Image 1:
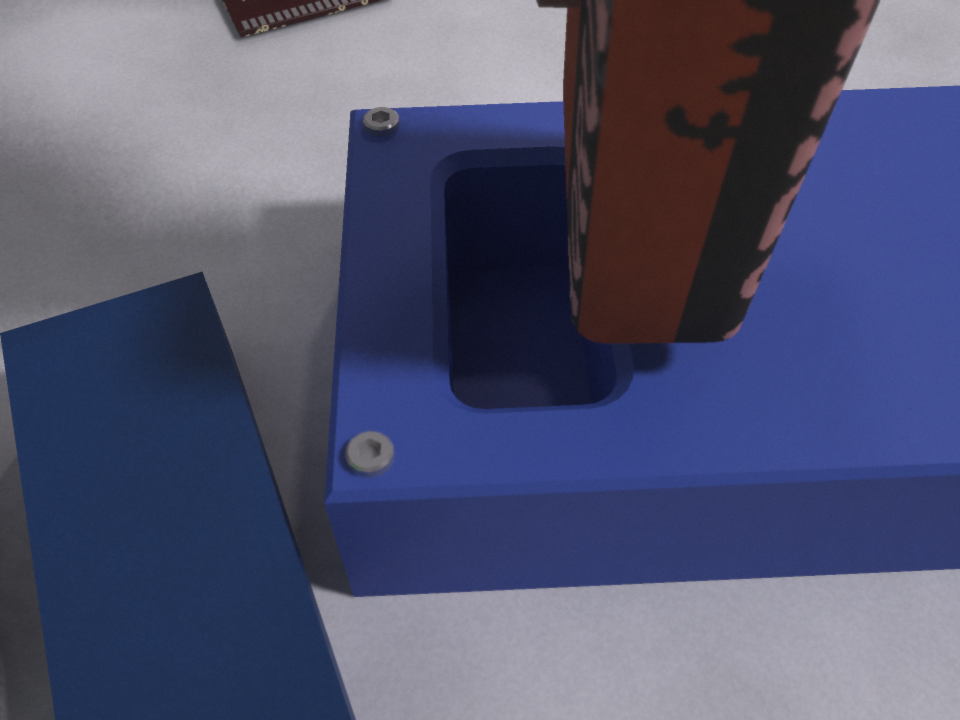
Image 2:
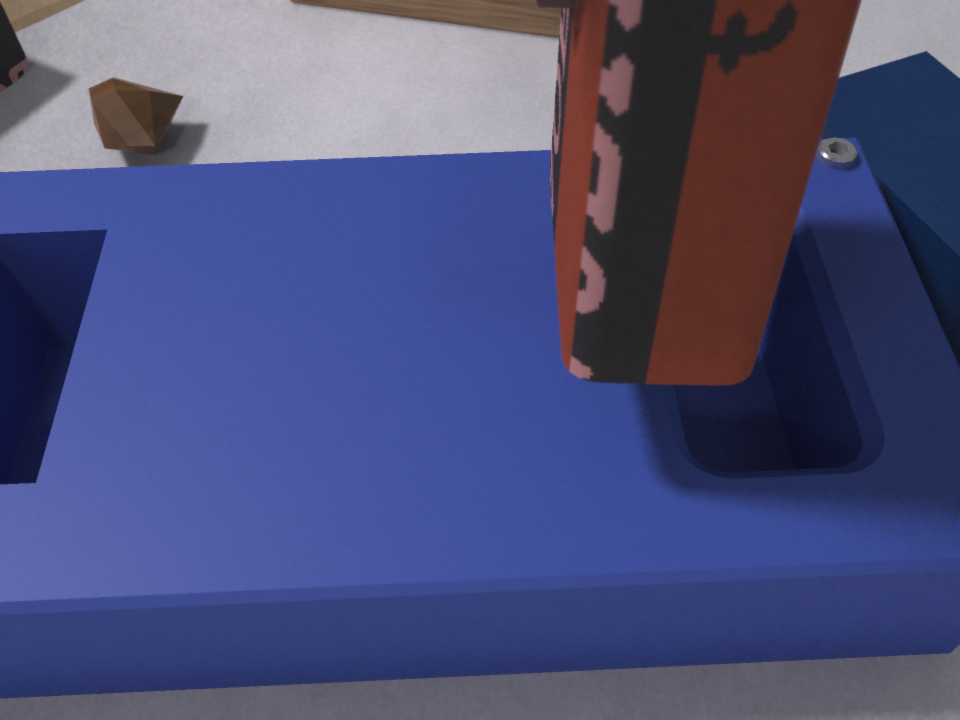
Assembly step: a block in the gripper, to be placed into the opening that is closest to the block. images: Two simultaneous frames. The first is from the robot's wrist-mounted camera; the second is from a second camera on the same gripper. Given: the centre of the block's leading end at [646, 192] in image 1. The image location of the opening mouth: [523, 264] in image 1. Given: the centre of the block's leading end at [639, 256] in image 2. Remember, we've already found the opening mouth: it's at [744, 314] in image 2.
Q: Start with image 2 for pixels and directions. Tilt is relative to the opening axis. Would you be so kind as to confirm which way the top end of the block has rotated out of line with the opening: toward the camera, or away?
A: Away
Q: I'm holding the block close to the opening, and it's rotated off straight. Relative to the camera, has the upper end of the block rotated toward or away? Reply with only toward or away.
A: away
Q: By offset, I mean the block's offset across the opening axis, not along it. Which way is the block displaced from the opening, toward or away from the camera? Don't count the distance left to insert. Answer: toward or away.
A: toward
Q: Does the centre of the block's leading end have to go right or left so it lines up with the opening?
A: Right
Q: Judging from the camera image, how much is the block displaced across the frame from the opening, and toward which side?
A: 15 mm toward the left
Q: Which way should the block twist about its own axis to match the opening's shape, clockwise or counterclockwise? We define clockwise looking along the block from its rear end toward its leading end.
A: Counterclockwise
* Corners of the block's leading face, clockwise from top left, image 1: [562, 66], [709, 63], [746, 342], [571, 343]
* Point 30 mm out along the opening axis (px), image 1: [529, 87]
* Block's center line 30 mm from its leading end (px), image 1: [680, 12]
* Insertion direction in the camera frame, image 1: [0.02, 0.60, 0.80]
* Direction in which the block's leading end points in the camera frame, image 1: [0.04, 0.46, 0.89]
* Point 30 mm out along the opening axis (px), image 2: [803, 138]
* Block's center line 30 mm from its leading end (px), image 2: [676, 20]
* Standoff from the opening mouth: 13 mm
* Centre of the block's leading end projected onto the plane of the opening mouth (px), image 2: [627, 321]
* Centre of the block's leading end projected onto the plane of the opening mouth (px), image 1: [635, 258]
